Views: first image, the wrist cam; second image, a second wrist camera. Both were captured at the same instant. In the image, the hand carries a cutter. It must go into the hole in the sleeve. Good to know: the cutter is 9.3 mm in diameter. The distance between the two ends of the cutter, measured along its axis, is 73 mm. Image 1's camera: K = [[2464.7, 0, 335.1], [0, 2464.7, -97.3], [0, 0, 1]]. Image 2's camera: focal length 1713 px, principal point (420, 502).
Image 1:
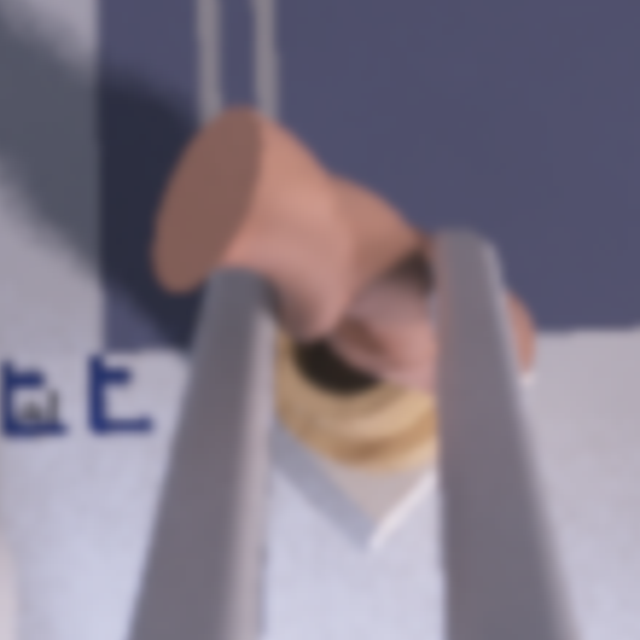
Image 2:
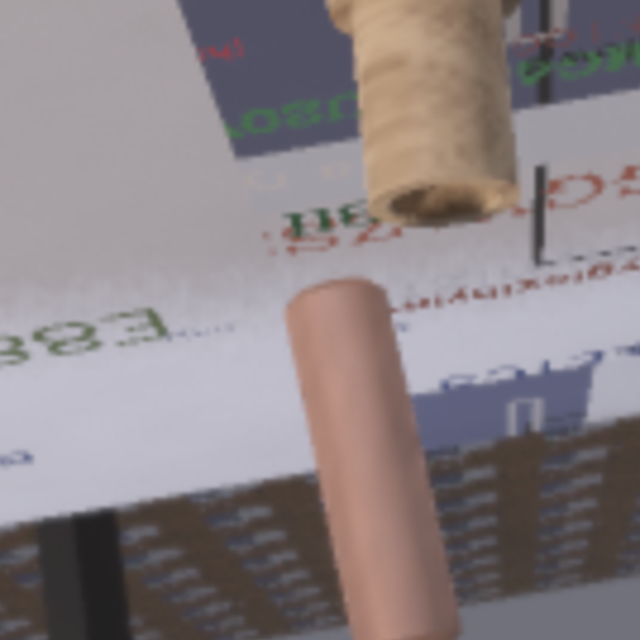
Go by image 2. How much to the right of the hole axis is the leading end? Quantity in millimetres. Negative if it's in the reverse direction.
-10.6
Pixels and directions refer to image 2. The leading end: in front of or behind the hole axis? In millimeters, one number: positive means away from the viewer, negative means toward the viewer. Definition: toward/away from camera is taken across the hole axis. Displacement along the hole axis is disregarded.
-2.0
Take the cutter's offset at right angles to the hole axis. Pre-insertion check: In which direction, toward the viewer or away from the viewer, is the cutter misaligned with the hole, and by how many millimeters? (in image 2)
Toward the viewer, 2.0 mm
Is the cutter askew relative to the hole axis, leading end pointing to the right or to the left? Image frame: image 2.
Left
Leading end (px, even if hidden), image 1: (475, 345)
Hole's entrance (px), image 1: (343, 331)
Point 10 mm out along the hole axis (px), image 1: (330, 316)
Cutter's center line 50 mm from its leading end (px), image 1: (320, 259)
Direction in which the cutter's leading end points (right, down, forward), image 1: [0.22, 0.26, 0.94]
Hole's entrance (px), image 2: (444, 203)
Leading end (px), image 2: (332, 292)
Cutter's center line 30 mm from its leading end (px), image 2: (405, 622)
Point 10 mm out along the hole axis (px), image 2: (454, 309)
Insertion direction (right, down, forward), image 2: [-0.09, -0.98, 0.15]
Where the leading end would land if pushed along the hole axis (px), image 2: (325, 206)
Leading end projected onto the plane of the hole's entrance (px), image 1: (479, 357)
